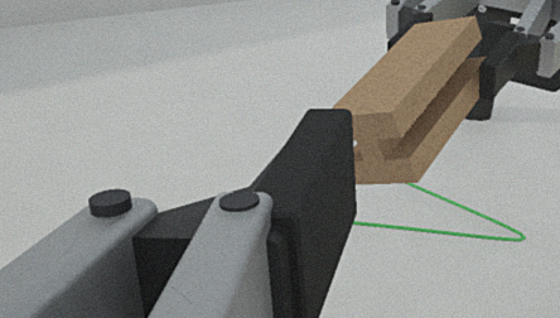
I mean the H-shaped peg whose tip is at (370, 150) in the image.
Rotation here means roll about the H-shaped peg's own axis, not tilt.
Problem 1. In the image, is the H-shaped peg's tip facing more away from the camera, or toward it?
Toward
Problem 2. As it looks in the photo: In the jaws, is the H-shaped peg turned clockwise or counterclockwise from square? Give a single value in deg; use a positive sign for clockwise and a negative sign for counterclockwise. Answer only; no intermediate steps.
-20
